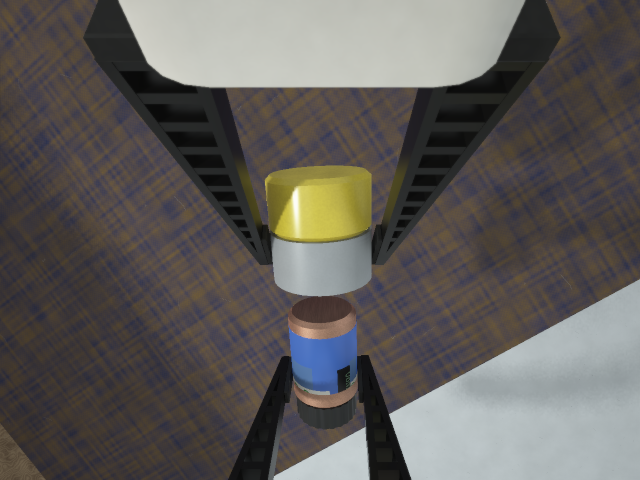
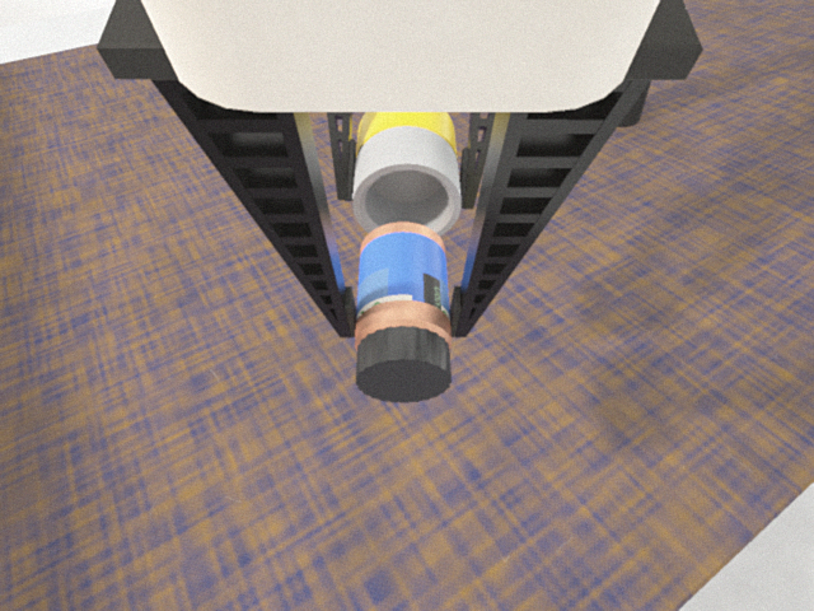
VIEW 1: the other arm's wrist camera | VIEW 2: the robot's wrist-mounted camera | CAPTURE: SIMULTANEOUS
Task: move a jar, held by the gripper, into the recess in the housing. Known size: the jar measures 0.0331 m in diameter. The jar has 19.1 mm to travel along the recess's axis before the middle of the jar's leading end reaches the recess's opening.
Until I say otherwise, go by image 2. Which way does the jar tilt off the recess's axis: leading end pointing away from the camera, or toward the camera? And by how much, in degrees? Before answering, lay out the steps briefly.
If it were straight, the jar would be seen about 49° from end-on
It's seen about 47° from end-on
Its rear end leans 49 - 47 = 2° toward the camera, so its leading end points away from the camera
Answer: Away, 2°
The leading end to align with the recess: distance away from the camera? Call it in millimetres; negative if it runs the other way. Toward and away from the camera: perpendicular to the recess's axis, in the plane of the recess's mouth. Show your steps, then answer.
Image 2: leading end at (402, 249), recess at (406, 208)
Image 1: leading end at (321, 308), recess at (323, 274)
Let g be the gap along the axis, d the offset away from image 2's camera, and s the offset to the right in image 2
s ≈ -1.7 mm
In image 2 it looks 15.7 mm out along the axis: 0.69 g + 0.72 d = 15.7
In image 1 it looks 16.2 mm out along the axis: 0.92 g - 0.39 d + 0.03 s = 16.2
Solving: g = 19.1 mm, d = 3.5 mm
Answer: -3.5
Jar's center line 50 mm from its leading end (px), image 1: (326, 394)
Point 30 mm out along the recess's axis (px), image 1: (325, 331)
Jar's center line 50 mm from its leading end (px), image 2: (403, 360)
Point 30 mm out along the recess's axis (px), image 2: (407, 265)
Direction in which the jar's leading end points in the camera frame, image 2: [-0.01, -0.83, 0.55]
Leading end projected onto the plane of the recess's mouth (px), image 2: (402, 214)
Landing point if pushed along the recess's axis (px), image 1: (319, 272)
